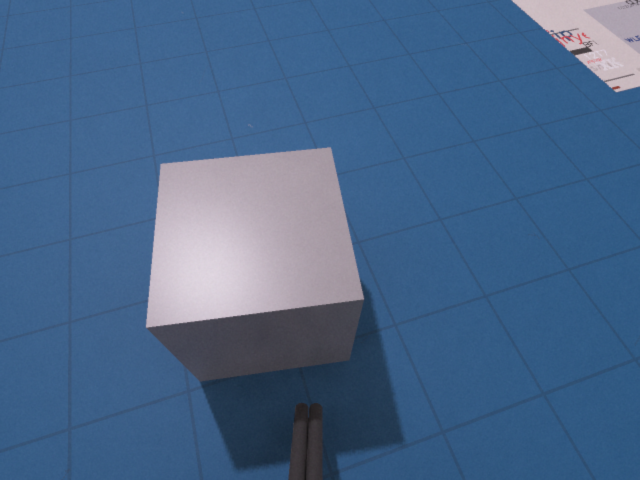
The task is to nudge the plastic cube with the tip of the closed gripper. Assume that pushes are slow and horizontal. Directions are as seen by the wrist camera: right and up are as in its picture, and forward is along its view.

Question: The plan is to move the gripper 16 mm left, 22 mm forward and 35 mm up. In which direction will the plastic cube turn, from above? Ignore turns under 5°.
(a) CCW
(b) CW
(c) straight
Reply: c

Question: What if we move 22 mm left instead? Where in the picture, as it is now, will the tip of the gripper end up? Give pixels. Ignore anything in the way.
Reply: (247, 419)
